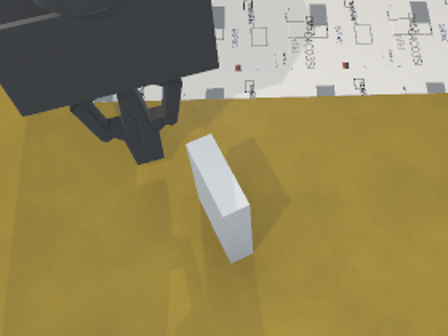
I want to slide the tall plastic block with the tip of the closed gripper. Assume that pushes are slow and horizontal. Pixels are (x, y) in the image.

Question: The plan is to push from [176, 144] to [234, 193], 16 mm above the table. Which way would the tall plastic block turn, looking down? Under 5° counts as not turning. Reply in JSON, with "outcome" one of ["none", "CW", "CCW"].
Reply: {"outcome": "CW"}
